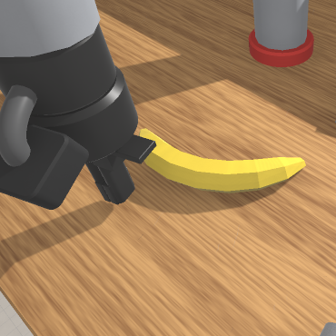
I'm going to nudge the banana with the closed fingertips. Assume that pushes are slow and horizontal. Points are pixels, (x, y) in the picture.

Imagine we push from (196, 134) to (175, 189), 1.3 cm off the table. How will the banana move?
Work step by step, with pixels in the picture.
In the picture, it goes mostly down.
The center of mass is at (206, 166).
The push's line passes left of the center of mass.
Pushing down, left of the center of mass, turns it counterclockwise.
Answer: It slides, and turns counterclockwise by about 40° (seen from above).
